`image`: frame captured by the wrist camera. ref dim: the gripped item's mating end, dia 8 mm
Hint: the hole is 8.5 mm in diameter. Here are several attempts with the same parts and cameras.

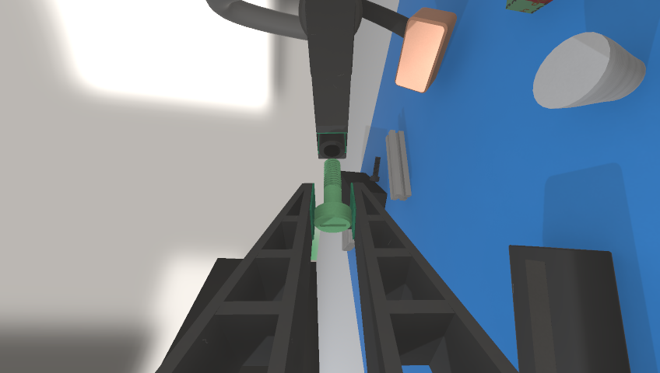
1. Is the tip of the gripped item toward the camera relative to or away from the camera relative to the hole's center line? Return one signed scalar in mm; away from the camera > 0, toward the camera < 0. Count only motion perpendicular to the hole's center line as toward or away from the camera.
0.0
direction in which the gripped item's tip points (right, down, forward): [-0.01, -0.81, 0.59]
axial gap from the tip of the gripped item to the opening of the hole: 8.4 mm

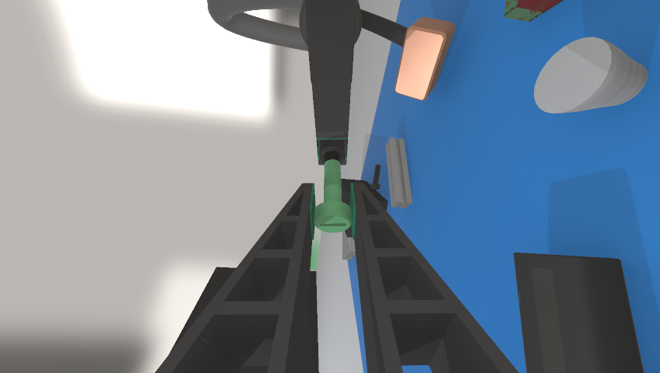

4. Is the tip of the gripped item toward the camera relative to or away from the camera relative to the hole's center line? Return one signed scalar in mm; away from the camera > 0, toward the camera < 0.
0.0
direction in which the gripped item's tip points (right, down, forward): [0.00, -0.79, 0.62]
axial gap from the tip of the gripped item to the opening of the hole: 5.3 mm

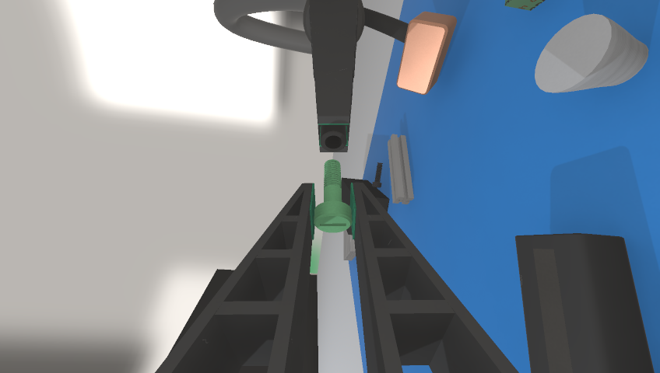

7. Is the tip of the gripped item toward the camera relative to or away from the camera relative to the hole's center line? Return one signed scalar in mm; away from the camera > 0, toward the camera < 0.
4.3
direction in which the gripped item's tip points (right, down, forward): [0.00, -0.79, 0.62]
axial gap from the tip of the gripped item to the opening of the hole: 11.3 mm
